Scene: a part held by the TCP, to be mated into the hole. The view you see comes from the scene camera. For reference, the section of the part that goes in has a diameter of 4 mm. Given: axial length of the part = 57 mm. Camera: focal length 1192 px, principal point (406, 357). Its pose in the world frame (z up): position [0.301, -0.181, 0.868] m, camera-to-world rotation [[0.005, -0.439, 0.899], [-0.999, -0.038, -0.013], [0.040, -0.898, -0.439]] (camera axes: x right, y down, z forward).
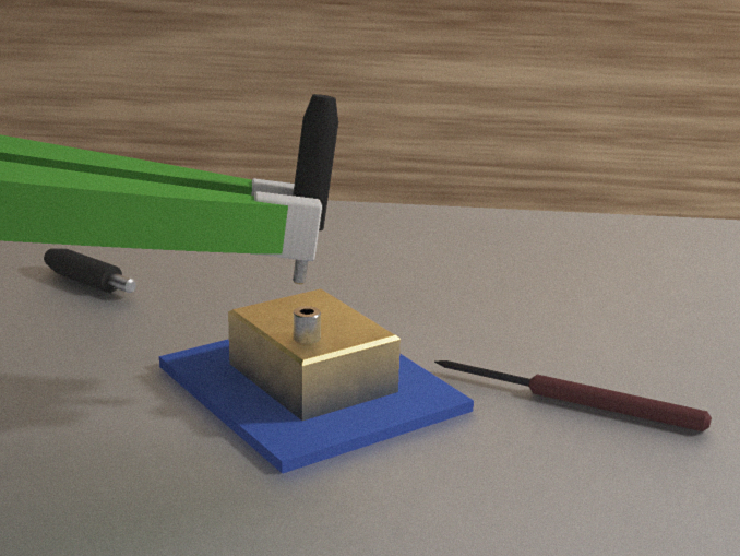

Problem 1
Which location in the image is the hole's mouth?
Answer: (307, 311)

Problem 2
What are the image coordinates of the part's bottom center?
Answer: (298, 283)

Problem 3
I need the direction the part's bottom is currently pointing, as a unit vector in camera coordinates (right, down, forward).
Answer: [-0.16, 0.94, 0.31]

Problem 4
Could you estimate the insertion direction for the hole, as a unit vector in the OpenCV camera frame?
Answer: [-0.04, 0.90, 0.44]

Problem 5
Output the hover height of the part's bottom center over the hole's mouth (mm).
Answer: 6.9 mm

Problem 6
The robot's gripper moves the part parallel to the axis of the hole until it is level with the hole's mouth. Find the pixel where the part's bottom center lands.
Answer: (298, 303)

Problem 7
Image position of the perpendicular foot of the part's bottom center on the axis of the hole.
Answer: (307, 290)

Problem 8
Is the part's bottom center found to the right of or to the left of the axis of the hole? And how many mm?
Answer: Left, 2.6 mm

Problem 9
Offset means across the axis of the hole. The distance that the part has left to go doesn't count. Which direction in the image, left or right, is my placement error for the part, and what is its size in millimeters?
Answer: Left, 2.6 mm

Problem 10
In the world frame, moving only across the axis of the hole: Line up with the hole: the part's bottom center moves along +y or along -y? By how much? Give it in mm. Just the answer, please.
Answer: -y, 3.1 mm

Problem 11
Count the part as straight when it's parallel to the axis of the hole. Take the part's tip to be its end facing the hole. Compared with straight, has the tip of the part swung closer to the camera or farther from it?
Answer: closer

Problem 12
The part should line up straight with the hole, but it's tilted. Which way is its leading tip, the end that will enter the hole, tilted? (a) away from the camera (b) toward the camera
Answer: b

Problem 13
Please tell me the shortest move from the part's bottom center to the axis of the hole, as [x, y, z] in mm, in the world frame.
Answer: [-5.8, -3.1, 0.0]

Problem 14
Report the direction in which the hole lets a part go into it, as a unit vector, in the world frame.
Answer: [0.00, 0.00, -1.00]

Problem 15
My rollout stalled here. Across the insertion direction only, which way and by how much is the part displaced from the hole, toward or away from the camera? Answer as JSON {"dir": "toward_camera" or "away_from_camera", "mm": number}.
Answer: {"dir": "away_from_camera", "mm": 6.1}

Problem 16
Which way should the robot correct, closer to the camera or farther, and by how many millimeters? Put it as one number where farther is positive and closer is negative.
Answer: -6.1 mm

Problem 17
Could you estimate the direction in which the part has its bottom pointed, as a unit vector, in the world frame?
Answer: [-0.13, 0.12, -0.98]

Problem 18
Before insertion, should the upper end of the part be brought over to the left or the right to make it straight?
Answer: left

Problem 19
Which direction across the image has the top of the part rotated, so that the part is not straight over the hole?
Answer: Right
